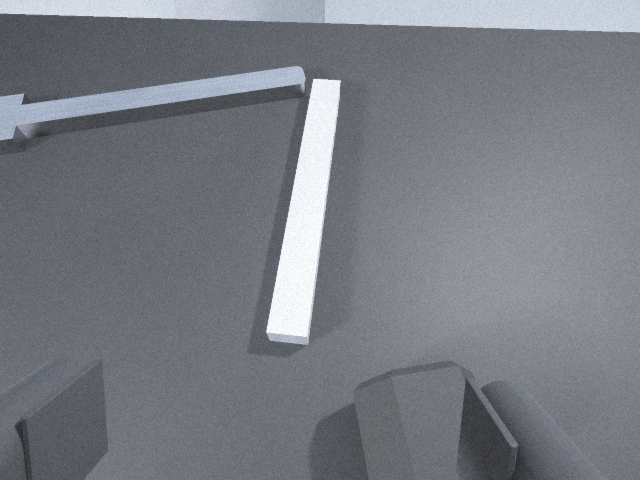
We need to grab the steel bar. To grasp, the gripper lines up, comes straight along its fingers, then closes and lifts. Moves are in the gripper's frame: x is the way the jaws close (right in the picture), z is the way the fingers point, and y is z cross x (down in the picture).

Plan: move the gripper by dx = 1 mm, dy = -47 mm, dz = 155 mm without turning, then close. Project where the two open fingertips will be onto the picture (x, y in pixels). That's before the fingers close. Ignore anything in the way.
(253, 183) and (386, 188)

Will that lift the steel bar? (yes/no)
yes

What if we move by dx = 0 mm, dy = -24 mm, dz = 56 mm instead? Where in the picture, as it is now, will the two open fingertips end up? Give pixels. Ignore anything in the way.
(194, 252) and (416, 261)
